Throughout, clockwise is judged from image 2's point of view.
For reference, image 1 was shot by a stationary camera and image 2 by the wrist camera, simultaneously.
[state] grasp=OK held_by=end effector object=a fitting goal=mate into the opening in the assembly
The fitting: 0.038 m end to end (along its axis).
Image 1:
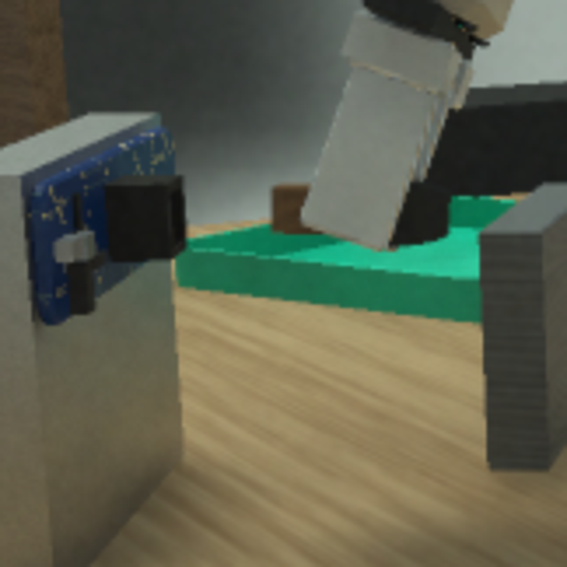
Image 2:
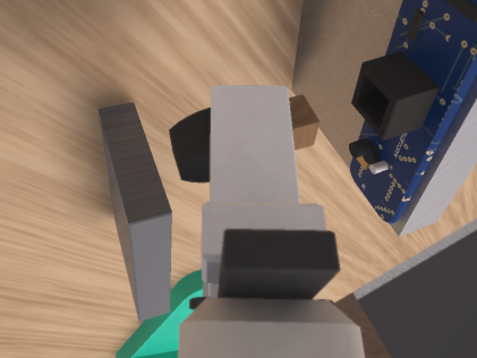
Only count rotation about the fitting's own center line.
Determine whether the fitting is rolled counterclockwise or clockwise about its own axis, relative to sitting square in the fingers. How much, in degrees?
Counterclockwise, 7 degrees
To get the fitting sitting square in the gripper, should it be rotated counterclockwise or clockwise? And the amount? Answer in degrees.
Clockwise, 7 degrees
